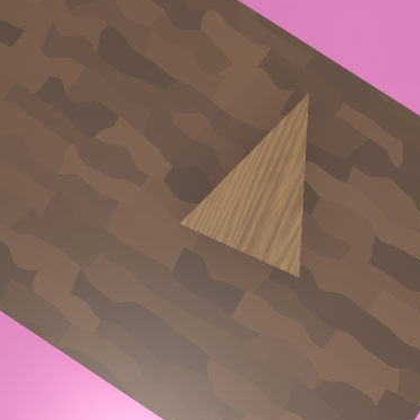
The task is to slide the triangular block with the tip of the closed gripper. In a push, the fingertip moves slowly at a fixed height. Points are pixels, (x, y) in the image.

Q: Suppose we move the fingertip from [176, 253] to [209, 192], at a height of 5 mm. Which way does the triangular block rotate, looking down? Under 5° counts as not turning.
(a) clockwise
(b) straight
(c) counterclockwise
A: a
